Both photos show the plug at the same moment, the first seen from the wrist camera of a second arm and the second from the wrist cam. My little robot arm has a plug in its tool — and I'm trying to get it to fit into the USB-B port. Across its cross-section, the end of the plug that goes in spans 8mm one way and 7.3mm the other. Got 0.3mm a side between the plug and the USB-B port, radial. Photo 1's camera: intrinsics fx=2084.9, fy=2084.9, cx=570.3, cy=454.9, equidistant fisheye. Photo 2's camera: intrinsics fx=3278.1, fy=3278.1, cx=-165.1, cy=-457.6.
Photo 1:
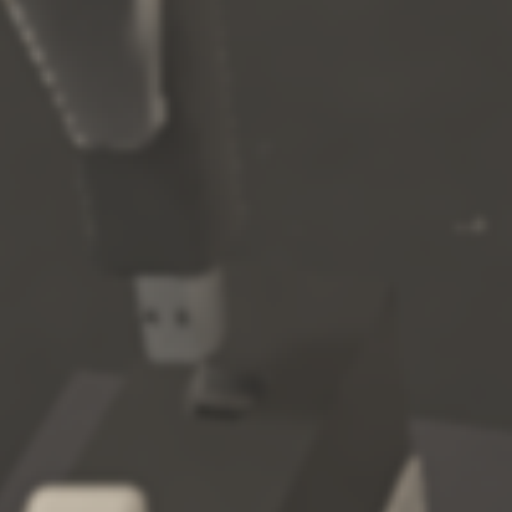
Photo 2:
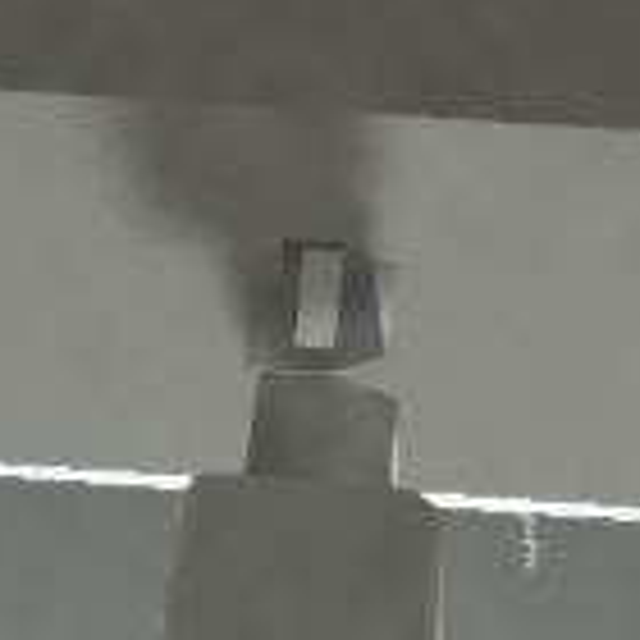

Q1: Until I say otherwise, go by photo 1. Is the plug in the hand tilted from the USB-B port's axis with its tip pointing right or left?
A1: Left
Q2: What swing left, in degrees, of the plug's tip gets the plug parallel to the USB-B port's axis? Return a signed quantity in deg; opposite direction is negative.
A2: -2
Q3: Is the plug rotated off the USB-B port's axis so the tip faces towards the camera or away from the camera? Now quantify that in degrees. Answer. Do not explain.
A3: Towards, 8°
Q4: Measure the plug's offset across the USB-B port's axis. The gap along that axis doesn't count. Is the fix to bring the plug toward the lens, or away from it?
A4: Toward the lens, 1.4 mm.
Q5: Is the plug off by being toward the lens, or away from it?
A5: Away from the lens, 1.4 mm.
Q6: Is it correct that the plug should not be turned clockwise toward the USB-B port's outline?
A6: No
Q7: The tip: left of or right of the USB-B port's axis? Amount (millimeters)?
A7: Left, 3.1 mm
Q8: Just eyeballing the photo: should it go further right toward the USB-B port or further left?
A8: It should go further right.
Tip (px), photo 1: (184, 345)
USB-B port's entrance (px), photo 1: (222, 394)
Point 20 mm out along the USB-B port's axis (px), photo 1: (195, 249)
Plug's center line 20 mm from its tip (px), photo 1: (160, 180)
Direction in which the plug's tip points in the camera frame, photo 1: [0.03, 0.83, 0.56]
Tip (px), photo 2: (328, 433)
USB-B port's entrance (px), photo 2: (320, 307)
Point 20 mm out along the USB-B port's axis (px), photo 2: (349, 541)
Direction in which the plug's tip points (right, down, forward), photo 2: [0.21, -0.39, 0.90]
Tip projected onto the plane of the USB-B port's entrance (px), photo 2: (319, 358)
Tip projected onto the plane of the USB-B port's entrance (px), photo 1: (193, 392)
